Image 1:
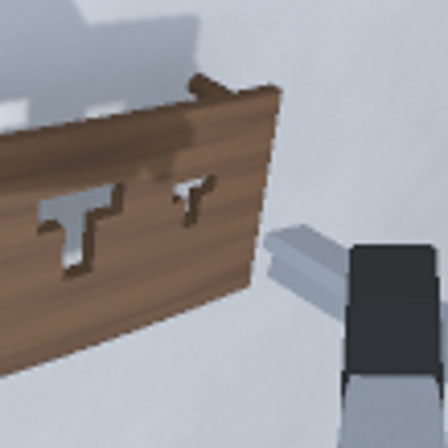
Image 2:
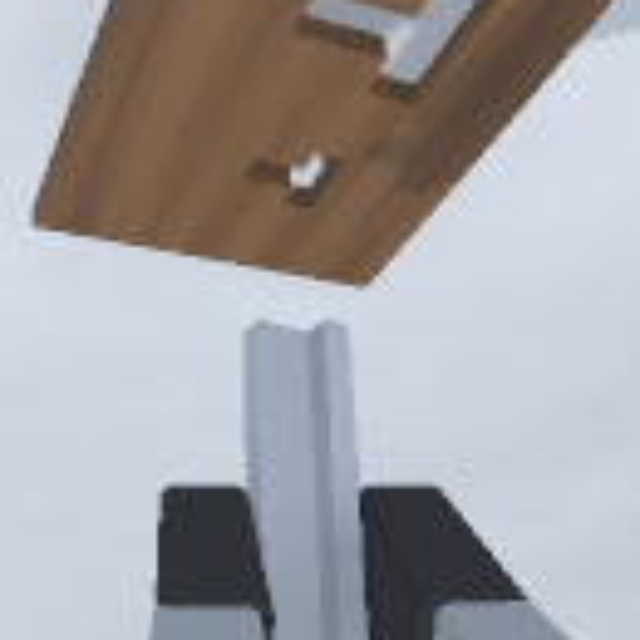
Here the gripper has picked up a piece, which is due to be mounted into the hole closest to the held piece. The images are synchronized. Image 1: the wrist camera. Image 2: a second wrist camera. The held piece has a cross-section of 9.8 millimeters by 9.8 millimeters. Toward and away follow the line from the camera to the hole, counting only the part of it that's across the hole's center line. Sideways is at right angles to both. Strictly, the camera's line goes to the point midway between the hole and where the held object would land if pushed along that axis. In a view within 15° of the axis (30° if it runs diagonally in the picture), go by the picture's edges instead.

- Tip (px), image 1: (277, 250)
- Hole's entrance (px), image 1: (192, 203)
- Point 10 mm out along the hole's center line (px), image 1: (229, 227)
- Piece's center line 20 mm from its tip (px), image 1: (364, 302)
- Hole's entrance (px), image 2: (288, 177)
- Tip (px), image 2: (287, 332)
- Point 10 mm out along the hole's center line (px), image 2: (292, 246)
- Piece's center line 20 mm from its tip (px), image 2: (294, 500)
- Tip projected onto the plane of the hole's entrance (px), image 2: (280, 187)
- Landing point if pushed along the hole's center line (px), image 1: (201, 201)
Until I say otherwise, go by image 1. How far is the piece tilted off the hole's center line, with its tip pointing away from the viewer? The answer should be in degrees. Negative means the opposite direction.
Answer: 0
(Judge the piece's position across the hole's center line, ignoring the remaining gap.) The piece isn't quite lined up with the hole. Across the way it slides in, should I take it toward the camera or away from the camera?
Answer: toward
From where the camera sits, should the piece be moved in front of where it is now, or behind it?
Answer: in front
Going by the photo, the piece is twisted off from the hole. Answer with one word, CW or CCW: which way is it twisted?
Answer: CW
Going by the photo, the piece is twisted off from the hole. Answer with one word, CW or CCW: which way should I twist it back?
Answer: CCW
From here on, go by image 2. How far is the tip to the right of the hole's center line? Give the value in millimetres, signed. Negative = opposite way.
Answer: -1
